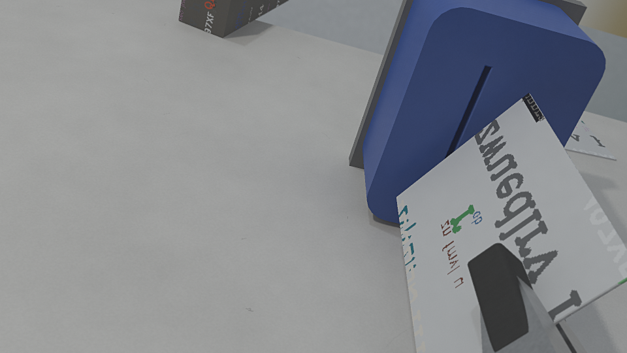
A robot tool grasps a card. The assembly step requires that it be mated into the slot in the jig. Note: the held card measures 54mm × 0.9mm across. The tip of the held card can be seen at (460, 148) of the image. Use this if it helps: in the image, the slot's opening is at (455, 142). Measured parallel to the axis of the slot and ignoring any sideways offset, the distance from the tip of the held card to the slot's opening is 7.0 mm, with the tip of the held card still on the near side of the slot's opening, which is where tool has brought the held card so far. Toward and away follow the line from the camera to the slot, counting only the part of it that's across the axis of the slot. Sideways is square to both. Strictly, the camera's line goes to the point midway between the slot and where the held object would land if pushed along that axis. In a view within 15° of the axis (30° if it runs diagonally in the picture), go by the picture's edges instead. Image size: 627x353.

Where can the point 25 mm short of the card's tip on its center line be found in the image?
(473, 188)
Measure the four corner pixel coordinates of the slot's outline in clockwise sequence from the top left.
(485, 67), (491, 68), (429, 208), (424, 207)
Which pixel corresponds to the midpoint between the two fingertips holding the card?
(509, 276)
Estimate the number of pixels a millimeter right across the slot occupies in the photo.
3.1
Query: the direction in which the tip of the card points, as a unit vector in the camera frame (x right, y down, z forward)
[0.04, -0.51, 0.86]
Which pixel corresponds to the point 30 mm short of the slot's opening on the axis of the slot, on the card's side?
(472, 191)
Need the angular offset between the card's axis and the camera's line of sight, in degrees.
29.5
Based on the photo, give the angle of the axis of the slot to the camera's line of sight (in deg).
30.6
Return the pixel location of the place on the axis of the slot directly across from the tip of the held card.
(459, 152)
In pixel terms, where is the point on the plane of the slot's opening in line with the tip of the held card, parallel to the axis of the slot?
(456, 137)
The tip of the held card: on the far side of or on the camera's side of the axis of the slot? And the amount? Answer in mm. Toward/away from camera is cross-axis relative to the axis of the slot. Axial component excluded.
1.6 mm to the camera's side
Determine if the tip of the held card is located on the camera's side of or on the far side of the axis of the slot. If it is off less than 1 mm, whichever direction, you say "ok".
camera's side
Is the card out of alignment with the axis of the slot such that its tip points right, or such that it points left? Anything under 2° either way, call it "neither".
neither
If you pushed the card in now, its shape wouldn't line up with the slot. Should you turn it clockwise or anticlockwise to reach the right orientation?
Turn it anticlockwise.
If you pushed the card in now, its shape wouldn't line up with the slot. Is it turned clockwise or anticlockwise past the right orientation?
It's turned clockwise past it.
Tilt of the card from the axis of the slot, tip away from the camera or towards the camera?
away
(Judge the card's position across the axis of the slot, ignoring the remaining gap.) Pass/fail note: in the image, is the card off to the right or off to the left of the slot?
Off to the right
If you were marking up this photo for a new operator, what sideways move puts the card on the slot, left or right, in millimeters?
Left, 0.8 mm
